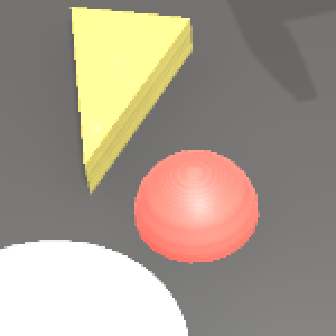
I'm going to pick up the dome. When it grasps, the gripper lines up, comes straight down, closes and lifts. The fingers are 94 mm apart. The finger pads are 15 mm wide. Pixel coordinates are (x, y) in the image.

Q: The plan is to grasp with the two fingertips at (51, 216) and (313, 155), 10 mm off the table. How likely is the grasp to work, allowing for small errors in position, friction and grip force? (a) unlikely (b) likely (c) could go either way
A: c
